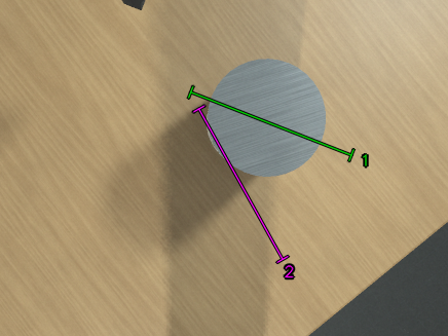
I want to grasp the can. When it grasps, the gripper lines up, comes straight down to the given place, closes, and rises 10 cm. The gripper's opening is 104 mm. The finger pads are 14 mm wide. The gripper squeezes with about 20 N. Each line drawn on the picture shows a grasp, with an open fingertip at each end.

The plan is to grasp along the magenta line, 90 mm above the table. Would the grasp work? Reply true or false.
false
